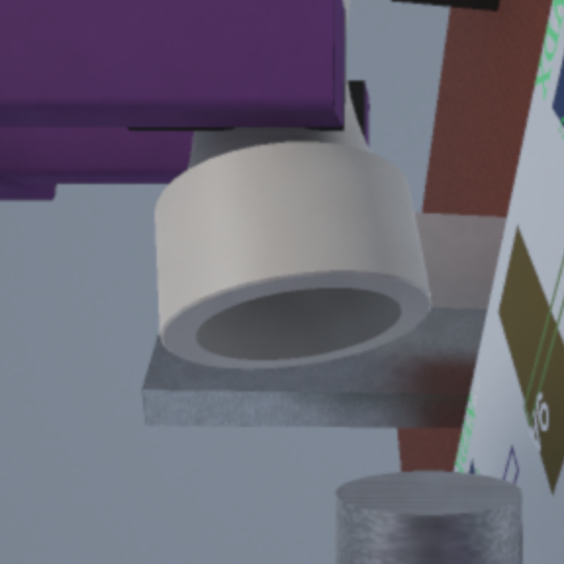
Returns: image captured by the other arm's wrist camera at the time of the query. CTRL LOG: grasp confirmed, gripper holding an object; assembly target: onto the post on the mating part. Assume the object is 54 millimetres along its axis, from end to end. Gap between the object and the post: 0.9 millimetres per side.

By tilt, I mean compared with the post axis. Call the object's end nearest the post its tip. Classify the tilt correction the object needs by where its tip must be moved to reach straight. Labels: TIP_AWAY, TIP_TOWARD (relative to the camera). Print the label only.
TIP_AWAY
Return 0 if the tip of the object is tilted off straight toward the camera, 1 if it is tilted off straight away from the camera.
0
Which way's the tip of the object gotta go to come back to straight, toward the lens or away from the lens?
Away
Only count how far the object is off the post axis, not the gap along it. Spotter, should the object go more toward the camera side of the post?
No
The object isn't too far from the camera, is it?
No, it isn't.
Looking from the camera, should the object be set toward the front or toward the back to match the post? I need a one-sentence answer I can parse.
It should be set toward the back.
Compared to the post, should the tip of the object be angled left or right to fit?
Left.
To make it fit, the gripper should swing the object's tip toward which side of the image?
Left
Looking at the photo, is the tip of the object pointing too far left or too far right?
It's pointing too far right.
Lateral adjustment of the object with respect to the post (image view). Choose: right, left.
Right
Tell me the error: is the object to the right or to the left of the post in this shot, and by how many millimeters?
To the left, 16 millimeters
